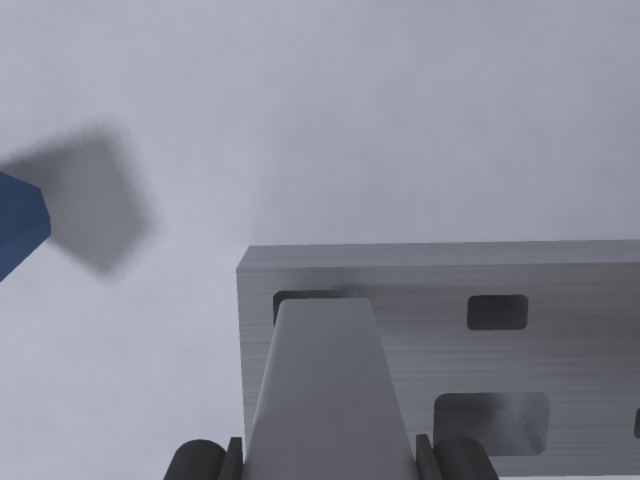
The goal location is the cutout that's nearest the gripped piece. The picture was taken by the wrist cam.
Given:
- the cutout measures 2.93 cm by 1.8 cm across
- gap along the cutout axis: 17.2 mm
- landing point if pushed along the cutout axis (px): (325, 305)
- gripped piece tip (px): (325, 324)

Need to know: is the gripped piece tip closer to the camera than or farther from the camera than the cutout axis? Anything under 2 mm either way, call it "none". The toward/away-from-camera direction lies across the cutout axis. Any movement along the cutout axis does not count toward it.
closer

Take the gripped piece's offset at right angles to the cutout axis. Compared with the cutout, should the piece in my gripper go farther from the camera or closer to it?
It should go farther from the camera.
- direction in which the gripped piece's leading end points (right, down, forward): [0.00, -0.21, 0.98]

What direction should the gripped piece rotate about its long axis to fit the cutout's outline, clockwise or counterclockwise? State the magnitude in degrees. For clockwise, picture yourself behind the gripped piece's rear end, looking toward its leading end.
0 degrees
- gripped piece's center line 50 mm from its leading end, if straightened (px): (327, 411)
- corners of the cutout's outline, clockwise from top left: (272, 290), (359, 289), (359, 339), (274, 340)
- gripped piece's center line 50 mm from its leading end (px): (327, 411)
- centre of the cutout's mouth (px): (316, 315)
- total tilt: 0 degrees
